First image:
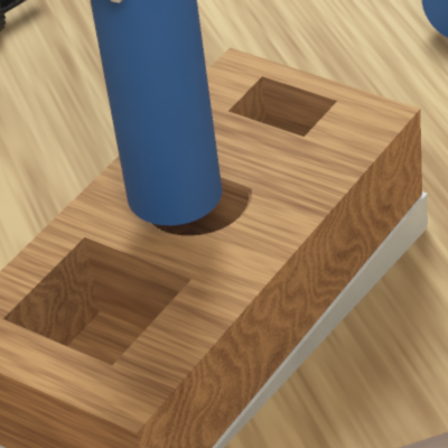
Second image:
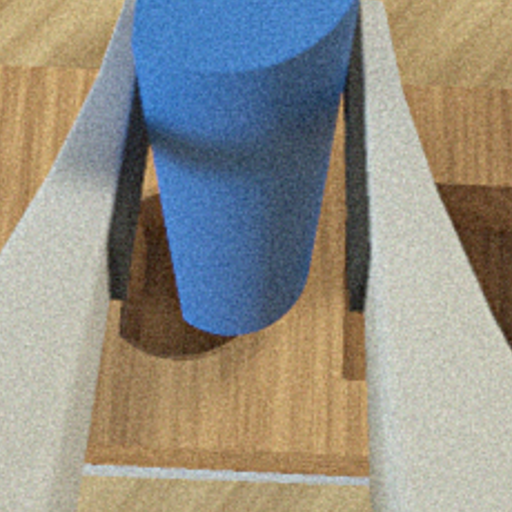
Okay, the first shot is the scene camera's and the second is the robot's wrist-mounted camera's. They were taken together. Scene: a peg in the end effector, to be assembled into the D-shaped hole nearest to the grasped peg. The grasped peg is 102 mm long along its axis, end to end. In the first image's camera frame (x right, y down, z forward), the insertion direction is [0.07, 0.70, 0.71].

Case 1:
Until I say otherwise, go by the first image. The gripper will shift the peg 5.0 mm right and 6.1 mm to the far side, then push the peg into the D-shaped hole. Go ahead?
Yes. It's already straight, so go ahead.
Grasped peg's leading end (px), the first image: [174, 193]
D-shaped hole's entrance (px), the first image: [195, 197]
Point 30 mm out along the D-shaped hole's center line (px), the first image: [181, 105]
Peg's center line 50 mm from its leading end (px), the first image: [148, 30]
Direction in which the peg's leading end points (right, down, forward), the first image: [0.07, 0.70, 0.71]
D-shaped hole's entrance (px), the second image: [183, 268]
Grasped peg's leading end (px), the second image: [232, 258]
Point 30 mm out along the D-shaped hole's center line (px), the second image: [174, 214]
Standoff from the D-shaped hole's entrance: 7.5 mm
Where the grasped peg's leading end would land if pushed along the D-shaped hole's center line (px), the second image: [232, 270]
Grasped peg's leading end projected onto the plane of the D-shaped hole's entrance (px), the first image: [178, 215]

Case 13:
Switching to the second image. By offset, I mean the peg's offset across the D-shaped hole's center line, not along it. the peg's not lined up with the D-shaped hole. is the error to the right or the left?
to the right

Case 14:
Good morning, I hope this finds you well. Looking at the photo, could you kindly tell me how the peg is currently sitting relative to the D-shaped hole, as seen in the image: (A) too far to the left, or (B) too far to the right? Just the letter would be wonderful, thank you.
B
